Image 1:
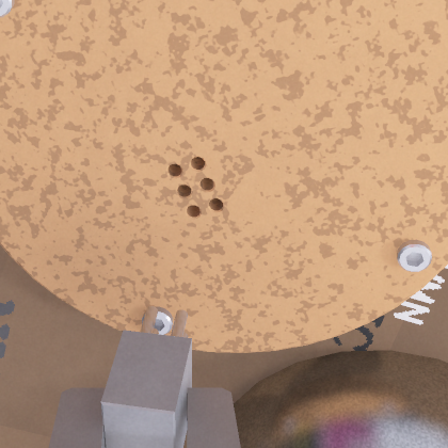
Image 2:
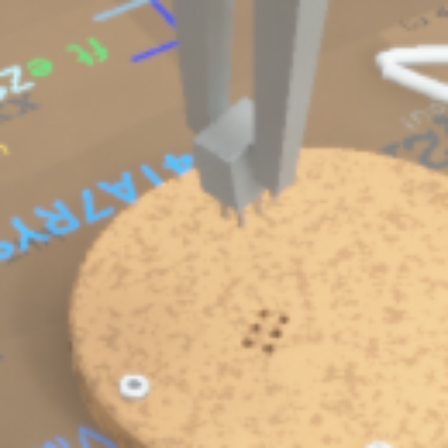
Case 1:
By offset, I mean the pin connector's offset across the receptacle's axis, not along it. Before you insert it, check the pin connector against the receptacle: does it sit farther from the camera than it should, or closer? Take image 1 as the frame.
Farther
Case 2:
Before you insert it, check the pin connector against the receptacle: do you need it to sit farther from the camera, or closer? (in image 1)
Closer
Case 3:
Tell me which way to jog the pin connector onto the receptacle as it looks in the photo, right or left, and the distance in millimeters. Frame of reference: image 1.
Left, 1 millimeter
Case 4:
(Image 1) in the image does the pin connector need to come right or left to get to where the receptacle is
left
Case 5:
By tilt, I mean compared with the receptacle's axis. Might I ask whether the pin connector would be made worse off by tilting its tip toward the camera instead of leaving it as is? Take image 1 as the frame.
Yes
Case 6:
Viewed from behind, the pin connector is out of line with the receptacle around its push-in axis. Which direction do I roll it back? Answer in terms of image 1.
Counterclockwise
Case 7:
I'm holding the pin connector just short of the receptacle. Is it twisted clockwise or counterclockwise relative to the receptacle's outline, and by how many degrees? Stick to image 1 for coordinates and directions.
Clockwise, 23.1 degrees.
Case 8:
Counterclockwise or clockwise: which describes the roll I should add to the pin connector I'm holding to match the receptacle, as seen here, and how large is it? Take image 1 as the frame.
Counterclockwise, 23.1°.
